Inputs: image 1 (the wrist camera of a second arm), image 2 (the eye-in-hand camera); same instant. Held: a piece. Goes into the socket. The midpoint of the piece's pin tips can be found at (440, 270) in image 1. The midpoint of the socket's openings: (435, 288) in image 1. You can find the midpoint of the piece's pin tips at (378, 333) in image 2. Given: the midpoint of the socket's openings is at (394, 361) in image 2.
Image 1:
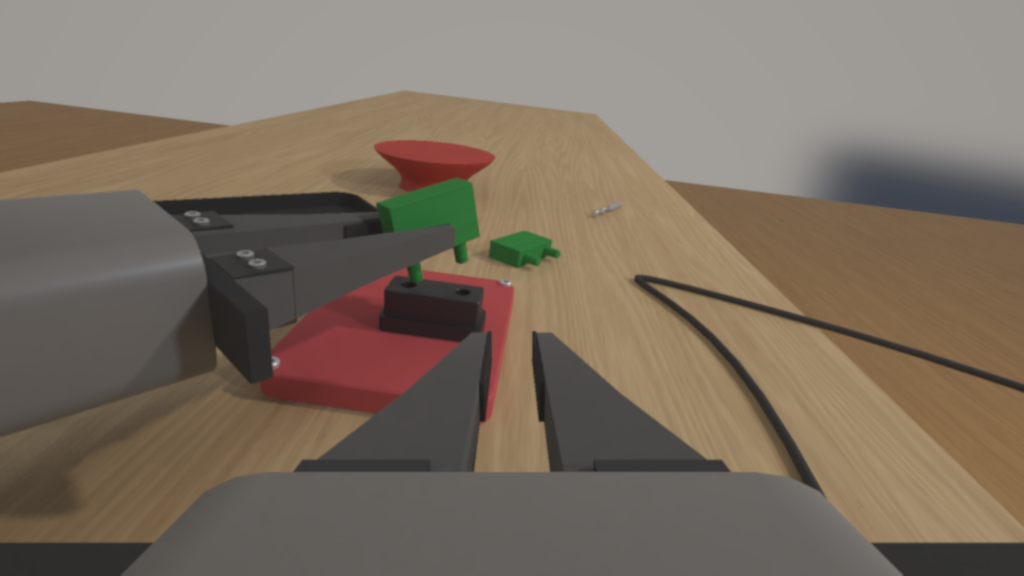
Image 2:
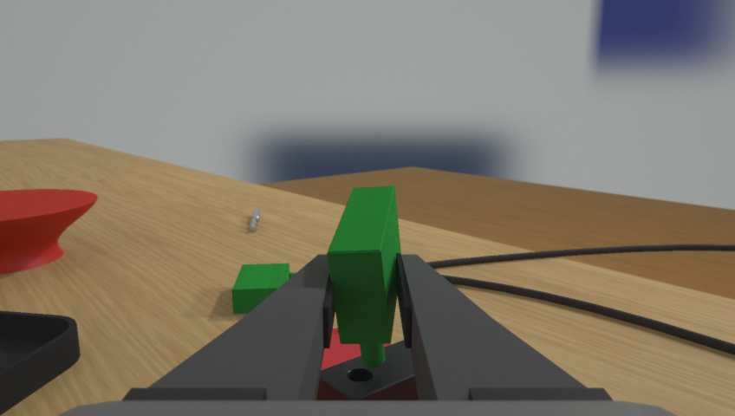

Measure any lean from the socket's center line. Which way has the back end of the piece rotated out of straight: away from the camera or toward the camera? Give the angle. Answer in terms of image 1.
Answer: Toward the camera, 3°
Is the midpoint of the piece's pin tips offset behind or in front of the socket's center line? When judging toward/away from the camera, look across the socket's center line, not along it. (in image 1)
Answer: Behind
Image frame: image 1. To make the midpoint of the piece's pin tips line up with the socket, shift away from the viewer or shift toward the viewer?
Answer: Toward
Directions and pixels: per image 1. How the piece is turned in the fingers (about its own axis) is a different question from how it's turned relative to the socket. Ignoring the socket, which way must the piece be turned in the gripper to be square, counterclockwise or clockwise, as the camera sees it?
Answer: It must be turned counterclockwise in the gripper.
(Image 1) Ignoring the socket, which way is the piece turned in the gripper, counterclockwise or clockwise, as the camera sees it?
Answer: It's turned clockwise in the gripper.
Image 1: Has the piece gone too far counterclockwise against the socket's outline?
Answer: Yes
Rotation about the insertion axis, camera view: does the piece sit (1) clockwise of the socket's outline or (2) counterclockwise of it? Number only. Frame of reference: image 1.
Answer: 2
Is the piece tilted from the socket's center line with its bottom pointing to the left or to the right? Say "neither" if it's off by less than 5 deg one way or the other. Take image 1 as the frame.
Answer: Right
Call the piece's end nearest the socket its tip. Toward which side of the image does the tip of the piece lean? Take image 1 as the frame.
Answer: Right
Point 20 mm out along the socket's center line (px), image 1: (438, 244)
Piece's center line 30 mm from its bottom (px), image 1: (427, 206)
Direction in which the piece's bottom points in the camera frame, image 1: [0.10, 0.88, 0.47]
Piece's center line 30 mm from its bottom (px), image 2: (367, 236)
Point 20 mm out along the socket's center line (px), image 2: (395, 290)
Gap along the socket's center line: 5.6 mm
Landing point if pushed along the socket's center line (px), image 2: (378, 351)
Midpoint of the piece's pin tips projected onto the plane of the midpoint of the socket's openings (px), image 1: (439, 282)
